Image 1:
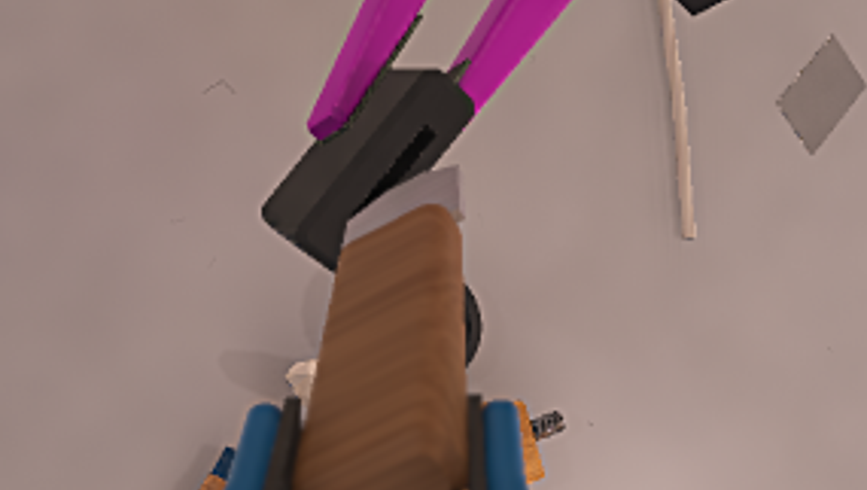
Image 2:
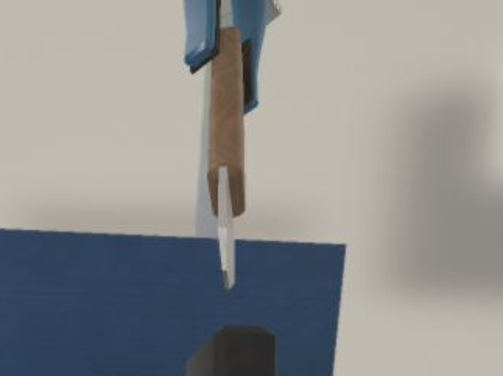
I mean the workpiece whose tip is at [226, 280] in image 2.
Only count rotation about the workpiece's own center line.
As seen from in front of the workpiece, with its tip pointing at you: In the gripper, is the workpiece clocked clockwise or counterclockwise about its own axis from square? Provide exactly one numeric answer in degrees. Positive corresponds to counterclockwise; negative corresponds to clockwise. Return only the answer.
-27.9
